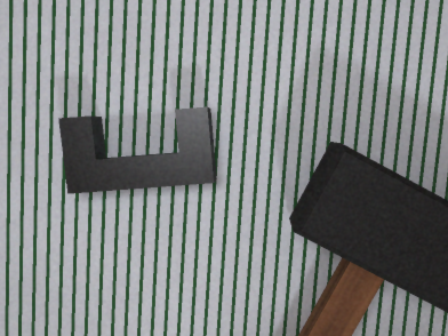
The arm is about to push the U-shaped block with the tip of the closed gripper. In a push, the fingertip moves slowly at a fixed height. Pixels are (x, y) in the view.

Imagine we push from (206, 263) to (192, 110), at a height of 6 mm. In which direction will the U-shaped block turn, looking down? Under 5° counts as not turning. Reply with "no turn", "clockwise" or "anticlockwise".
anticlockwise
